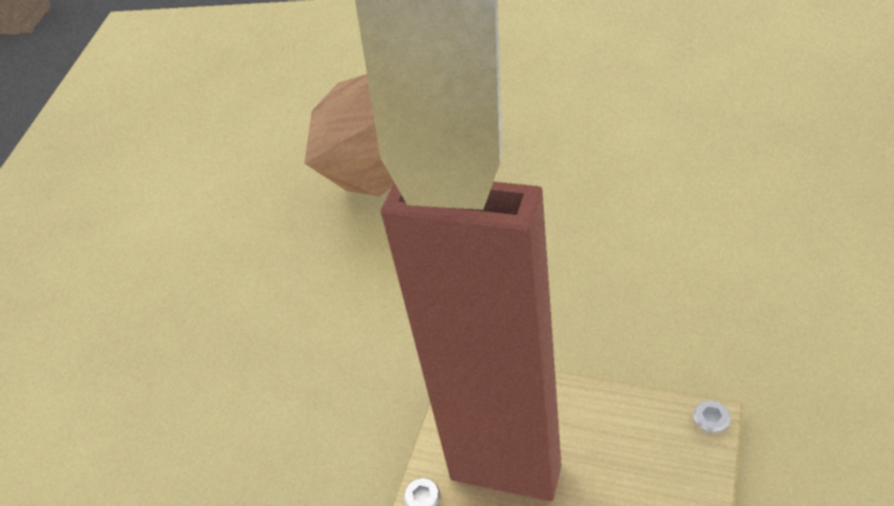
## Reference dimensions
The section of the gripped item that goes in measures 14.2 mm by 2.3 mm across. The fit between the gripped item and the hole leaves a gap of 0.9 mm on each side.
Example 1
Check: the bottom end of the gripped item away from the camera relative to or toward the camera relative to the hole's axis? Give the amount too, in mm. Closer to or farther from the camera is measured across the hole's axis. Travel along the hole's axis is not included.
4 mm toward
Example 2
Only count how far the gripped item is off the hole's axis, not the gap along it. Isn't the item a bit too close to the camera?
Yes
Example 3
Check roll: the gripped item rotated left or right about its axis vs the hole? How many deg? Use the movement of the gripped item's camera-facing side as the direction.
8.0° right
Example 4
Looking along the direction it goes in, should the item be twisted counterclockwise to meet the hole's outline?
No.
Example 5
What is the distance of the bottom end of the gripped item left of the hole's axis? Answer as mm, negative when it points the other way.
2
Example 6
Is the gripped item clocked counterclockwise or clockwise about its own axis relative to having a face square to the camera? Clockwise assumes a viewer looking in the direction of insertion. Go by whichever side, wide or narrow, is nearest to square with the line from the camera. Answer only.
Clockwise
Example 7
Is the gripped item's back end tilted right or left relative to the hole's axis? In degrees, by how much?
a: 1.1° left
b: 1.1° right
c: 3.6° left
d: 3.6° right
d
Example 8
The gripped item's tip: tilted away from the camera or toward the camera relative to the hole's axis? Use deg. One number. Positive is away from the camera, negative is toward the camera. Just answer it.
0.7
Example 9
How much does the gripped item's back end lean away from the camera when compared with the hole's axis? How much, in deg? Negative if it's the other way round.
-0.7
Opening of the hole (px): [460, 197]
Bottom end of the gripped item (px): [445, 204]
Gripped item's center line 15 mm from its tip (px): [436, 107]
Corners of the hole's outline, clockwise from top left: [407, 180], [524, 193], [516, 215], [398, 201]
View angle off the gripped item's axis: 46.6°
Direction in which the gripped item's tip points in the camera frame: [0.06, 0.69, 0.72]
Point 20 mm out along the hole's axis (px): [439, 68]
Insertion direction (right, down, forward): [0.13, 0.69, 0.72]
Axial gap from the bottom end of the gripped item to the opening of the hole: 3 mm
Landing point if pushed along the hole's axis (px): [448, 218]
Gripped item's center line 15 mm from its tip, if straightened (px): [428, 107]
